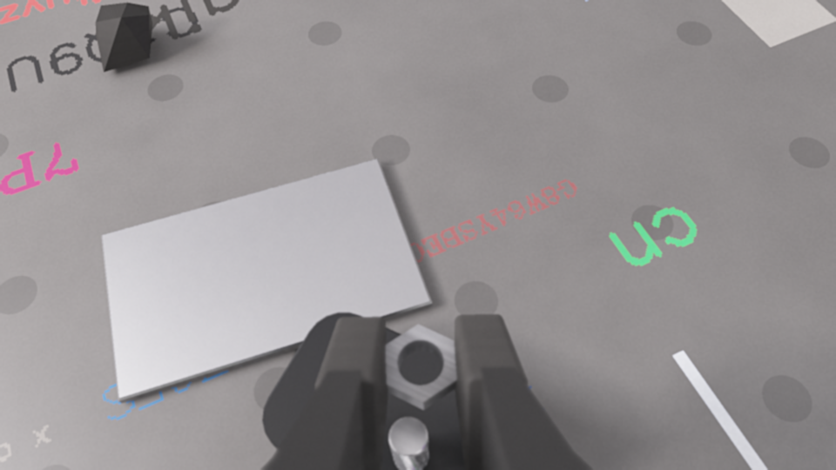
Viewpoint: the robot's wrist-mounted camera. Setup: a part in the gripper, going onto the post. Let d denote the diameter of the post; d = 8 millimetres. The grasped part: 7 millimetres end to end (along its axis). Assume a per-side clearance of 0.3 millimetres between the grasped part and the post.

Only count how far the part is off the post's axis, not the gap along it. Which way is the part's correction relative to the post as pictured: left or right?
Left
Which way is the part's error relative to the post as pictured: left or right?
Right
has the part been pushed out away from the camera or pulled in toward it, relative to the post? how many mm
pushed out away from the camera, 9.6 mm
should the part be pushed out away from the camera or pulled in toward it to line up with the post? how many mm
pulled in toward the camera, 9.6 mm
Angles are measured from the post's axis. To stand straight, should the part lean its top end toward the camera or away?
away
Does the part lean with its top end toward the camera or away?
toward
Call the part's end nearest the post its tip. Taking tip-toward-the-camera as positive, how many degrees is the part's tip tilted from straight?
-4 degrees
